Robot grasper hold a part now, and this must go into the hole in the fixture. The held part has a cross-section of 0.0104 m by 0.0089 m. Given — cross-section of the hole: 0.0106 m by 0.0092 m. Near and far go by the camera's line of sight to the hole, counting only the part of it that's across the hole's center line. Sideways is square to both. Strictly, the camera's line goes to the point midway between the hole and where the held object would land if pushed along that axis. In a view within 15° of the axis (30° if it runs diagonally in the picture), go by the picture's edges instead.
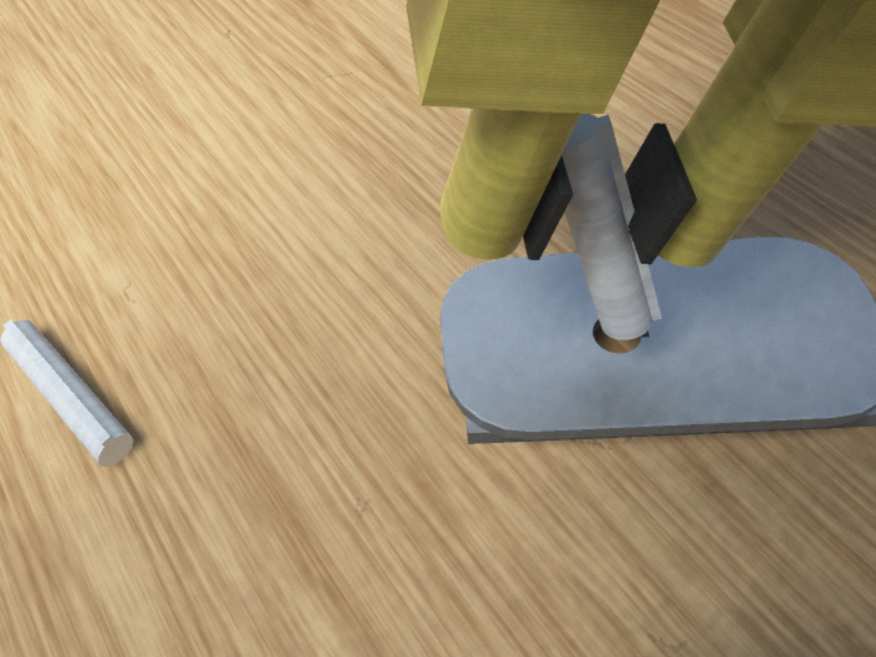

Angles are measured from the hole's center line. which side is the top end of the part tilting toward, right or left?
left
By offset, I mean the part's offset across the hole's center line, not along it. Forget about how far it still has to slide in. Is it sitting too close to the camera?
Yes
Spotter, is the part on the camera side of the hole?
Yes
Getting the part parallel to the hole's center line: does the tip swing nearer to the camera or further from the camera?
Further
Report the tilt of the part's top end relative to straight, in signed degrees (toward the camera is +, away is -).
-6.8°
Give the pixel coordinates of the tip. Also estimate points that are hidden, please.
(626, 321)
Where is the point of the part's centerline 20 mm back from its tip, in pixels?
(603, 243)
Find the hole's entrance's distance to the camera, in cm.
17.6 cm
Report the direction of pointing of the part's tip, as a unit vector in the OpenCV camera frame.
[0.44, 0.71, 0.55]
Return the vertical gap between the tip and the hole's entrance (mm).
13.2 mm
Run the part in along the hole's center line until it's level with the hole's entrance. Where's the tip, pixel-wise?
(616, 355)
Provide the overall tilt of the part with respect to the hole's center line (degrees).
21.2°
